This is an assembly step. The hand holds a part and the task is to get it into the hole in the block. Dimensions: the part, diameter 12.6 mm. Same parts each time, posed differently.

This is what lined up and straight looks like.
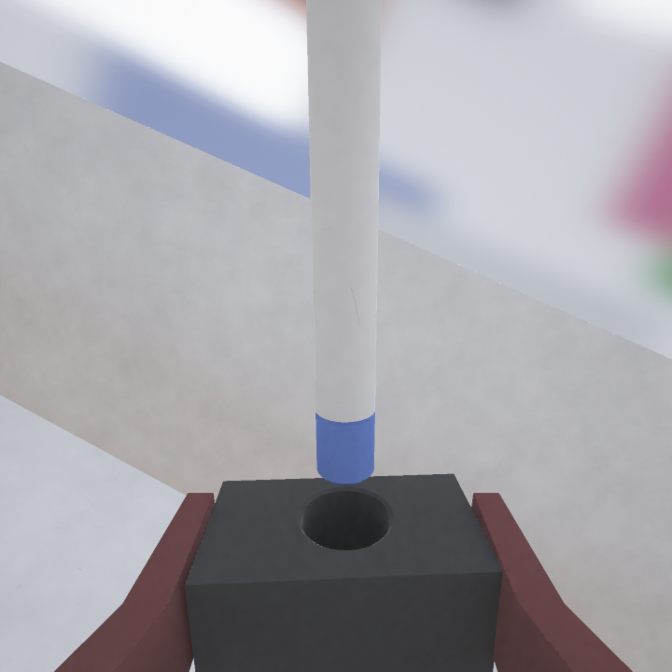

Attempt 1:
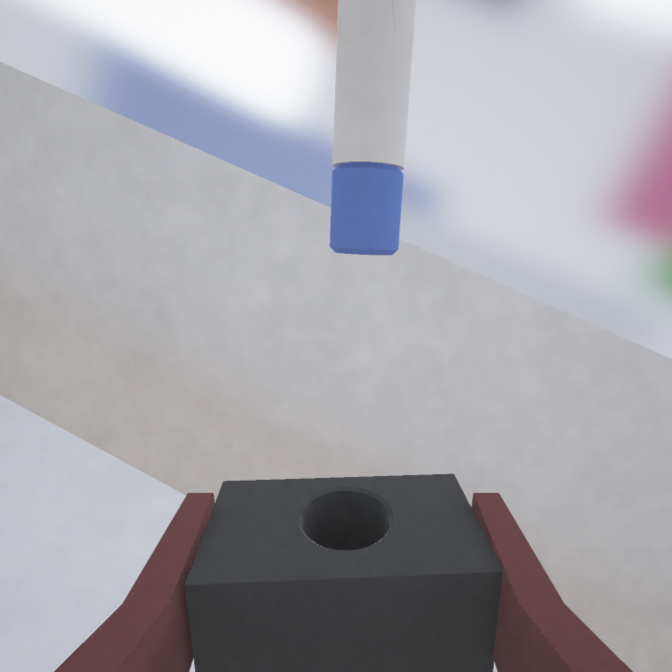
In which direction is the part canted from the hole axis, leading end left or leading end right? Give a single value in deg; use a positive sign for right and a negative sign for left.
-3
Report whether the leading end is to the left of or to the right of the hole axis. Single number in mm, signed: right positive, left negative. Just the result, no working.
3.5

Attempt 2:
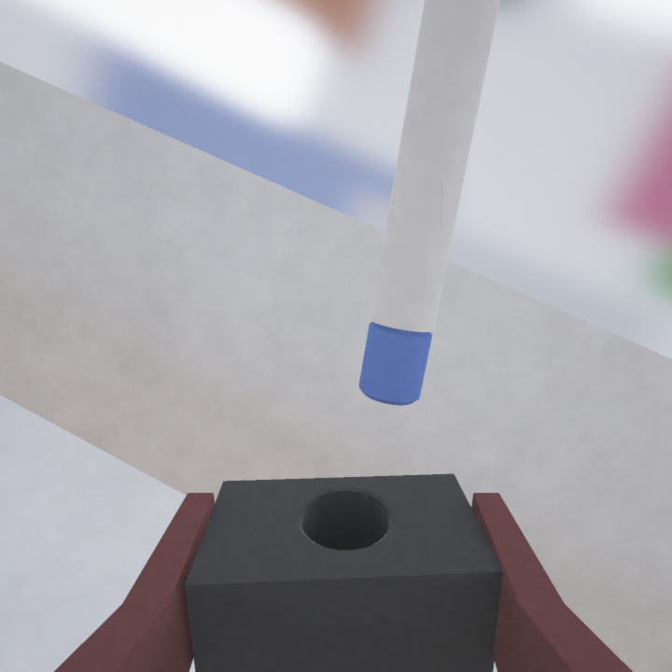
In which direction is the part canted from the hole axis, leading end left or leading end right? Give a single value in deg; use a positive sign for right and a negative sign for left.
-9
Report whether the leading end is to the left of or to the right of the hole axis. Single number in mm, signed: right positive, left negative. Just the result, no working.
8.9

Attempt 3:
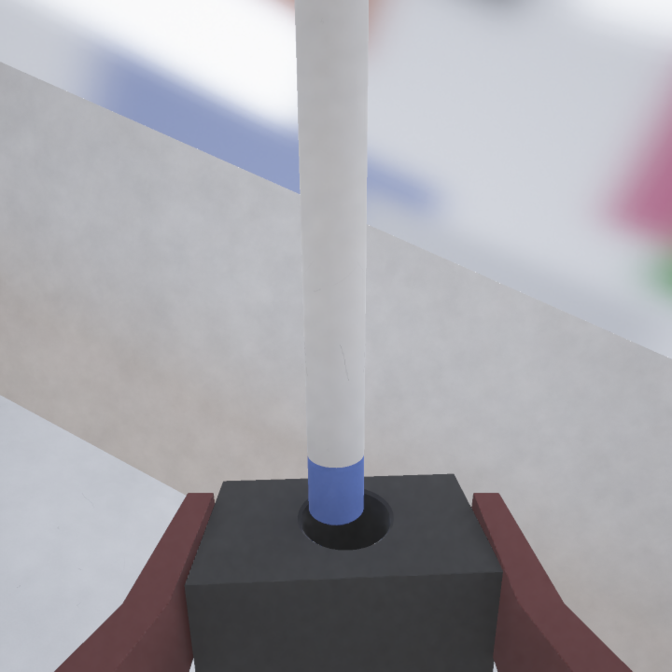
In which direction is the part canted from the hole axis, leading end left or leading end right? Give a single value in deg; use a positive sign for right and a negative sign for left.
0
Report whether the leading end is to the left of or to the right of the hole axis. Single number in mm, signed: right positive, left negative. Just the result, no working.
-2.1

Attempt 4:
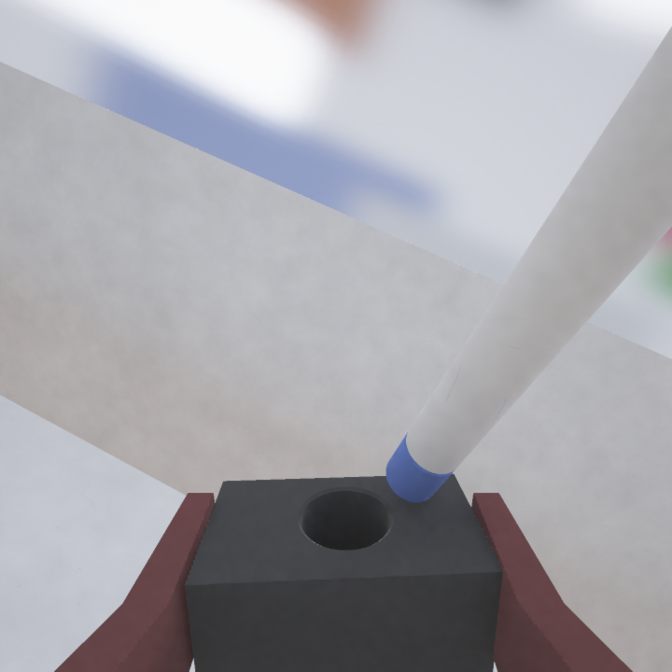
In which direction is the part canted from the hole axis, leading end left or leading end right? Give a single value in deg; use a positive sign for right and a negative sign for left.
-17
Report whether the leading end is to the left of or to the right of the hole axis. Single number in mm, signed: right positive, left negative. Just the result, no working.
14.7

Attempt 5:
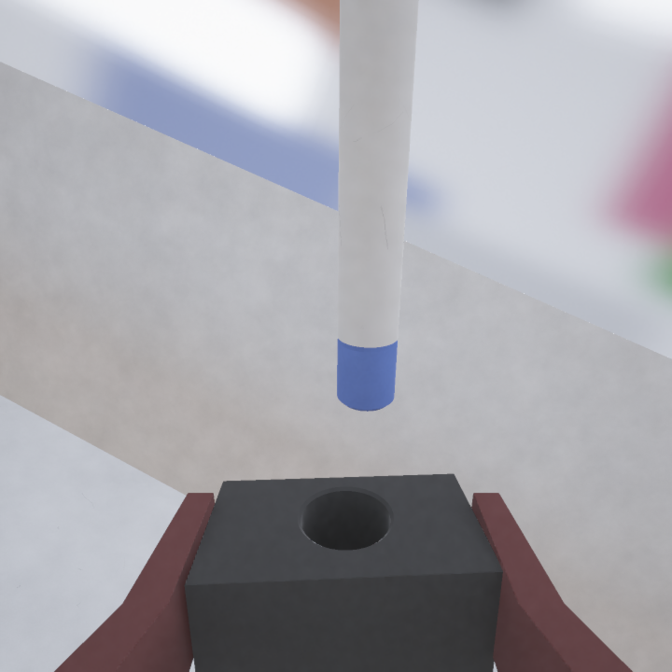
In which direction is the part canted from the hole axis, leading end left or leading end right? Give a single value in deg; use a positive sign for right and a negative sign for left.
-1
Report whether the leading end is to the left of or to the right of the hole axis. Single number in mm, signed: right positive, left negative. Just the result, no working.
4.3

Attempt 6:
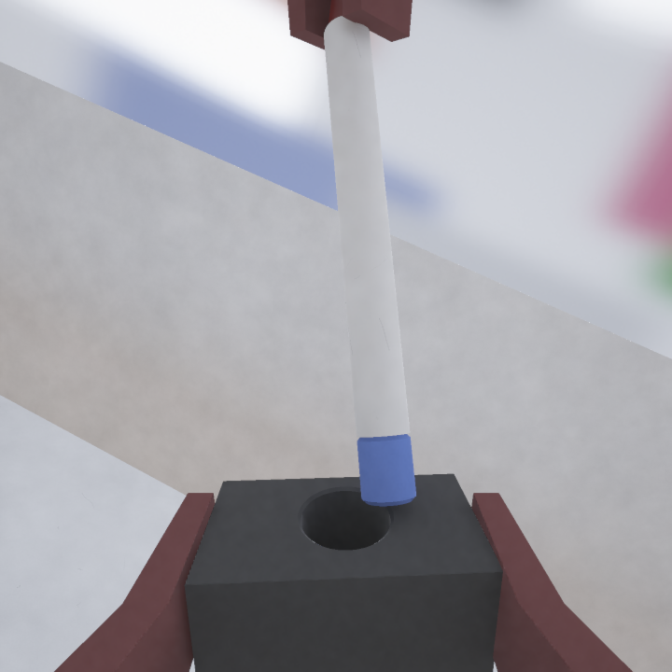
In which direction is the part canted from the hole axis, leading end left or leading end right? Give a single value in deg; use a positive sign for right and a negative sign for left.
6
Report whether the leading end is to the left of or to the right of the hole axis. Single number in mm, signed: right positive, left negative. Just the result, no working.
9.9
